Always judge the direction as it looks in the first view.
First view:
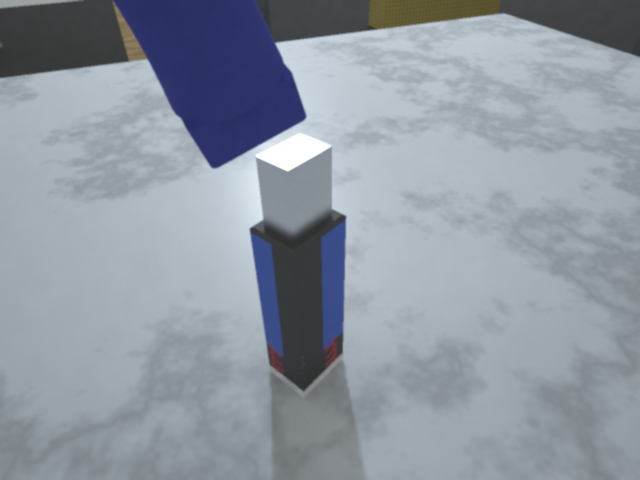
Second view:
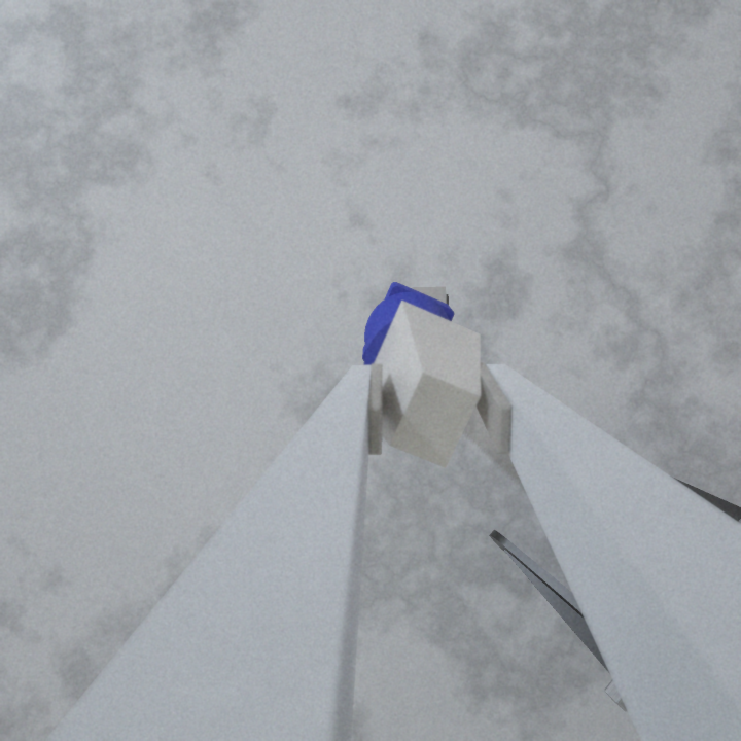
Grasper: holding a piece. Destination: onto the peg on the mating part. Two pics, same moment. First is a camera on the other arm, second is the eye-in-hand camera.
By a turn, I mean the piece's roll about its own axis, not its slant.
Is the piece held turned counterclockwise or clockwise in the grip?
Clockwise
